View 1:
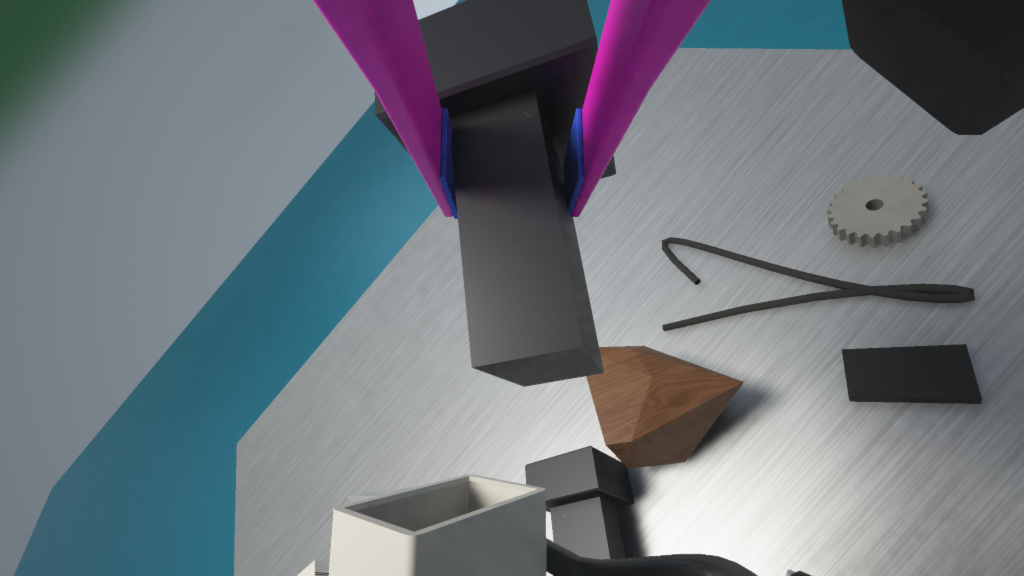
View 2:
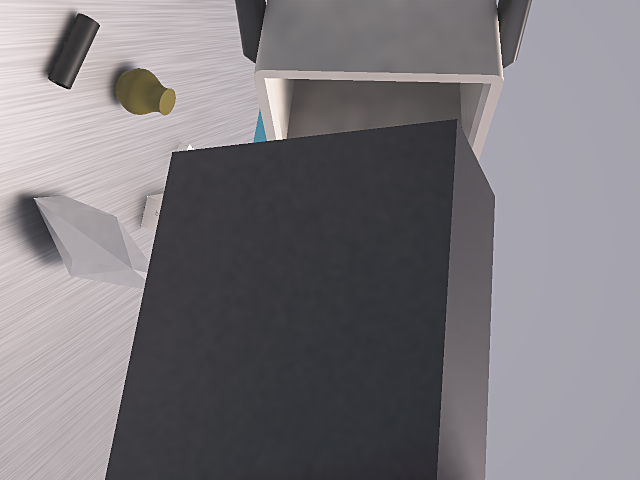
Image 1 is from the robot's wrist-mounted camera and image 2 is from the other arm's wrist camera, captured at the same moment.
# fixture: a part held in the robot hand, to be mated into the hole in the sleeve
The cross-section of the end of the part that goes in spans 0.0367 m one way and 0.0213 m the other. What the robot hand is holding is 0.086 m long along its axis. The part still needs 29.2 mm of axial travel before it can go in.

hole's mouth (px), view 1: [447, 497]
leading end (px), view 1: [547, 370]
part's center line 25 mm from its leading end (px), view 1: [531, 267]
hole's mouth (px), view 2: [374, 125]
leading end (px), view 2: [335, 174]
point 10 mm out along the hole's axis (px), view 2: [372, 168]
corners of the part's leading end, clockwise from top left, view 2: [172, 152], [457, 118], [495, 196], [259, 208]
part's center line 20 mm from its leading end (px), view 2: [317, 327]
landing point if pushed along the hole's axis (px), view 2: [348, 16]
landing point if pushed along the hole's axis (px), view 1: [549, 513]
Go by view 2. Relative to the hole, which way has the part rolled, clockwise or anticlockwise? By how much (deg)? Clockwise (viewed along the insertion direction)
22 deg anticlockwise
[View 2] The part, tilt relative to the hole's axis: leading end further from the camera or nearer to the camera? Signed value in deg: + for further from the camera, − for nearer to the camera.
-12
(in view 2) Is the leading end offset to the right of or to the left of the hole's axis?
left
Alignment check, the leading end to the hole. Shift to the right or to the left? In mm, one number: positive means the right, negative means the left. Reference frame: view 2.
6
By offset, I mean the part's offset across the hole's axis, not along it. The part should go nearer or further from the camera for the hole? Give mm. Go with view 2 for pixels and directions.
Further, 25 mm.
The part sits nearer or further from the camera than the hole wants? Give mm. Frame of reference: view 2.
Nearer, 25 mm.
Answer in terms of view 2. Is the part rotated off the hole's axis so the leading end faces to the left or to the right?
right
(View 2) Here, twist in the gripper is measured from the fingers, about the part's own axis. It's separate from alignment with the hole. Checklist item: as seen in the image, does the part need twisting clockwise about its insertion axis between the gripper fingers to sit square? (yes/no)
No
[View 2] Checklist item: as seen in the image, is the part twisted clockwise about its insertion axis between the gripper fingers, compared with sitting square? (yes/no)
Yes
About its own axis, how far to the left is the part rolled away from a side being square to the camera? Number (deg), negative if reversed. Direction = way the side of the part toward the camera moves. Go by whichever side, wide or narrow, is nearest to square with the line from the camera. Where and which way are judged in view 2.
27
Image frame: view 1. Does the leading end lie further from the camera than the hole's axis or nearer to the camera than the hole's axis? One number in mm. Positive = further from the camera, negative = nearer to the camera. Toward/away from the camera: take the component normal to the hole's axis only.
-13
